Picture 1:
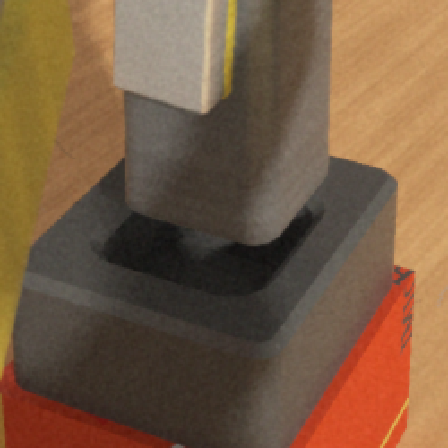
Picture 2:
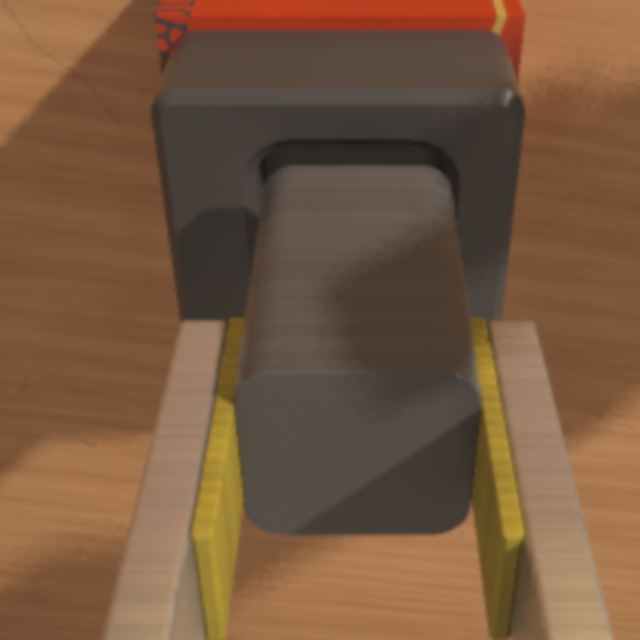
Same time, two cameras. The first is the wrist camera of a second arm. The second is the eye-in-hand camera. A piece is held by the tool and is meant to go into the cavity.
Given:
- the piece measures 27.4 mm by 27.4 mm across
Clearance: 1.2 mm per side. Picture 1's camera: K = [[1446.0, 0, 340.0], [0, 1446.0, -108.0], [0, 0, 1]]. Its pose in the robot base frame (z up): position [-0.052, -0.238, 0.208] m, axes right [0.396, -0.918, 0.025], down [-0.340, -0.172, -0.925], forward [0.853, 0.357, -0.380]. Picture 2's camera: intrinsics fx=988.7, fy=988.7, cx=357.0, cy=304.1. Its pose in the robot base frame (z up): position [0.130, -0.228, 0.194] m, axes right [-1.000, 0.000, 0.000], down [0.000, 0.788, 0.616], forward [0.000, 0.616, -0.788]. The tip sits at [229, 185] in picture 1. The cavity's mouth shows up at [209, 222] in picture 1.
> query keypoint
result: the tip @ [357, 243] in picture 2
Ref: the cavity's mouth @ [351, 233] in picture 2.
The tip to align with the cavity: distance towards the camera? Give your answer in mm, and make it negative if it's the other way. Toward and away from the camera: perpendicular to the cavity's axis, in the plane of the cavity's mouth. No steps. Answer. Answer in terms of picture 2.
-4

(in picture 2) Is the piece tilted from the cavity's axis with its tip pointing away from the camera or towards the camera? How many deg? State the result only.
0.0 degrees

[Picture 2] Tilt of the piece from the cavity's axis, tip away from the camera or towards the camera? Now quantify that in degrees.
0.0 degrees

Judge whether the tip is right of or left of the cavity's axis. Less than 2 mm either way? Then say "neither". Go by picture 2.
neither

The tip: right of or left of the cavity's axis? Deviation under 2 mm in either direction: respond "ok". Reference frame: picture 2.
ok

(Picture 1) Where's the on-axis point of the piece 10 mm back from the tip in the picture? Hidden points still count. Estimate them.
[229, 134]

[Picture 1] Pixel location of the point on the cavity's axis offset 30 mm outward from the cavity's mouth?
[208, 68]

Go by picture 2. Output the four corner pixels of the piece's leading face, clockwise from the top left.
[261, 164], [453, 164], [443, 314], [271, 314]

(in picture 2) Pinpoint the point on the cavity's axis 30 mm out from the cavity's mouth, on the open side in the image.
[350, 355]

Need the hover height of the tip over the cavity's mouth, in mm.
9

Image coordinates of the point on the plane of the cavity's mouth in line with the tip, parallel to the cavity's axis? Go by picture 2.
[357, 210]

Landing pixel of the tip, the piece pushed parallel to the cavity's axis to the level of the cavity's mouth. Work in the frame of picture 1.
[229, 232]
